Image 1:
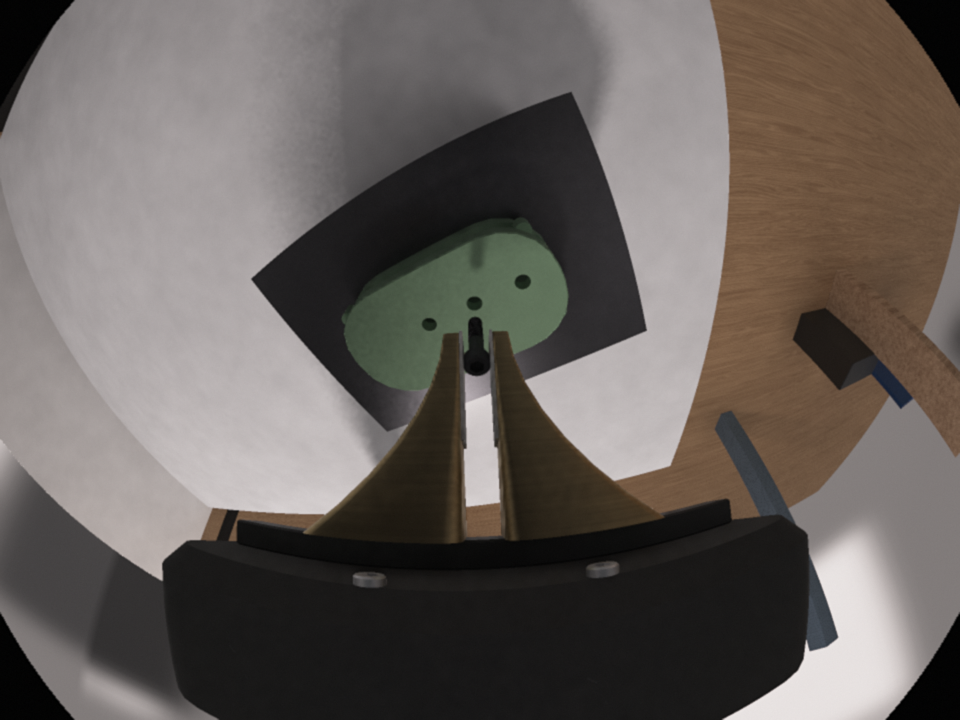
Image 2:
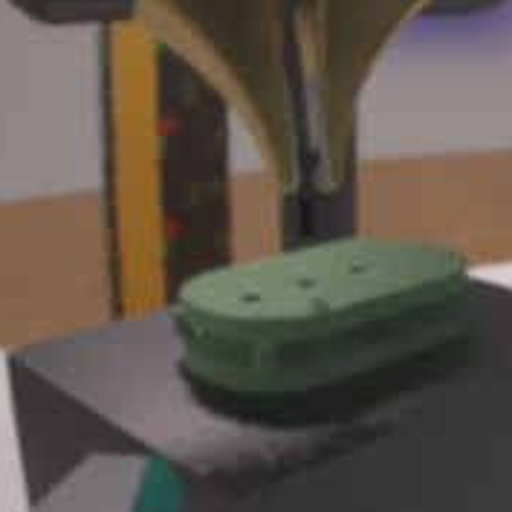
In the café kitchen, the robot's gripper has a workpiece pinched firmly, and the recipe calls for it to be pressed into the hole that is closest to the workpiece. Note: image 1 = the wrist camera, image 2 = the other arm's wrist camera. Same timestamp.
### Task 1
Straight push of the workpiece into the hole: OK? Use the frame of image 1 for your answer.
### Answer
Yes. It's lined up and straight, so slide it straight in.
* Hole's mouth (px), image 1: (474, 303)
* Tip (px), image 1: (475, 322)
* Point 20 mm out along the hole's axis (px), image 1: (476, 341)
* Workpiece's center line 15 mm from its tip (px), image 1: (476, 355)
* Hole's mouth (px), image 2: (306, 283)
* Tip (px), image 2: (306, 236)
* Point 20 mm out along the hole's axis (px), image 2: (305, 197)
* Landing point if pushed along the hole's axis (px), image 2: (306, 283)
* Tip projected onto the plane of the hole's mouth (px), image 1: (474, 303)
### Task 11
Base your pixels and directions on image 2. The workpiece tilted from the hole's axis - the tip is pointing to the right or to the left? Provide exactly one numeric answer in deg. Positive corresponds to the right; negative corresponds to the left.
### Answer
0
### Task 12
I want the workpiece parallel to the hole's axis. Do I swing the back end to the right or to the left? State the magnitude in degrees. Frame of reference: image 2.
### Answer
0 deg
